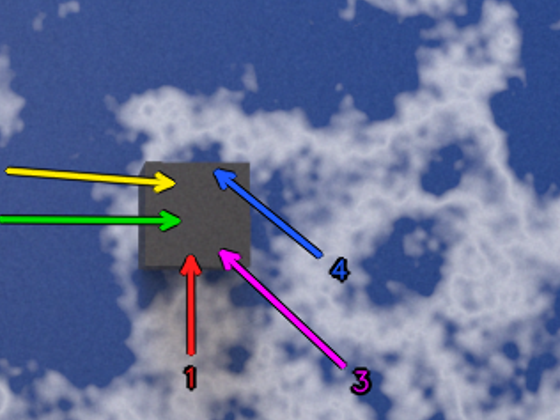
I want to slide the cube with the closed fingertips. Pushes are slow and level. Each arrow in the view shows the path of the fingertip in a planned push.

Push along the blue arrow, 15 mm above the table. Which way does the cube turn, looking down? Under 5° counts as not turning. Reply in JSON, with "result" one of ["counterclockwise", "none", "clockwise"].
{"result": "counterclockwise"}
